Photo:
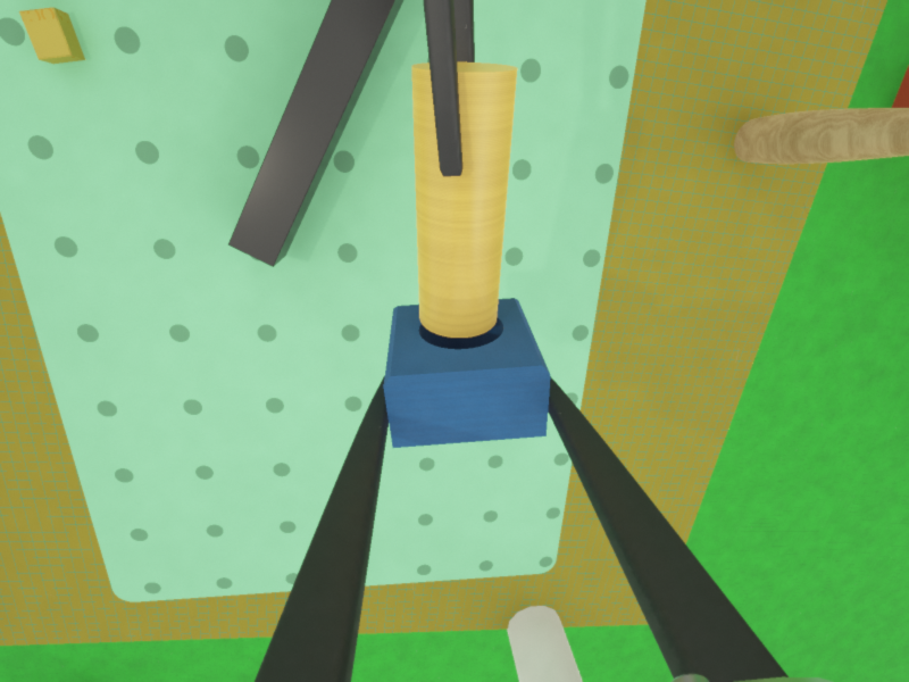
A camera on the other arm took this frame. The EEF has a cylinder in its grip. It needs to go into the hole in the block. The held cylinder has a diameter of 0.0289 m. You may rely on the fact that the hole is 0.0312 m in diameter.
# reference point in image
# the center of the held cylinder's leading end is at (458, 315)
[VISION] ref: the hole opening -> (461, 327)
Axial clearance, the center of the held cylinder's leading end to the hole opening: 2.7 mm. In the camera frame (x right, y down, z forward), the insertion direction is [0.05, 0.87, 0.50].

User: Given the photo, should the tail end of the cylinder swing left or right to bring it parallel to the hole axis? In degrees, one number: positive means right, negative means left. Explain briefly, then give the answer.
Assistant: Leading end at (458, 315)
50 mm back along its center line: (461, 179)
If it were straight, that would be at (451, 176)
The difference has a component of 9.8 px right
At about 3.17 px/mm, that's 9.8 / 3.17 = 3.1 mm
Its tail end leans asin(3.1 / 50) = 4° that way, so its leading end points left
Answer: -4
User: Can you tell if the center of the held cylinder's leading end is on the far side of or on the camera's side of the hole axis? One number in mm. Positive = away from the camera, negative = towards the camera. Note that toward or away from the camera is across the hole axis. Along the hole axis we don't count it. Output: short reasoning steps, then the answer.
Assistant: Leading end at (458, 315), hole at (461, 327)
Gap along the axis ≈ 2.7 mm
Pushed straight in, it lands at (458, 322)
Its miss has a component of 5.5 px away from the camera
Scale that way ≈ 1.26 px/mm
Offset = 5.5 / 1.26 = 4.4 mm
Answer: 4.4
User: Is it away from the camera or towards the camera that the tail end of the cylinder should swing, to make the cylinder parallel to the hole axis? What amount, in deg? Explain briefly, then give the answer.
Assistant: Leading end at (458, 315)
50 mm back along its center line: (461, 179)
If it were straight, that would be at (451, 176)
The difference has a component of 2.9 px towards the camera
At about 0.61 px/mm, that's 2.9 / 0.61 = 4.8 mm
Its tail end leans asin(4.8 / 50) = 6° that way, so its leading end points away from the camera
Answer: Away, 6 degrees
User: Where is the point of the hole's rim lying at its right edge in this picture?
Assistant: (503, 325)
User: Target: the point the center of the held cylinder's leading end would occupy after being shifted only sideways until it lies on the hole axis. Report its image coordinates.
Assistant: (460, 321)
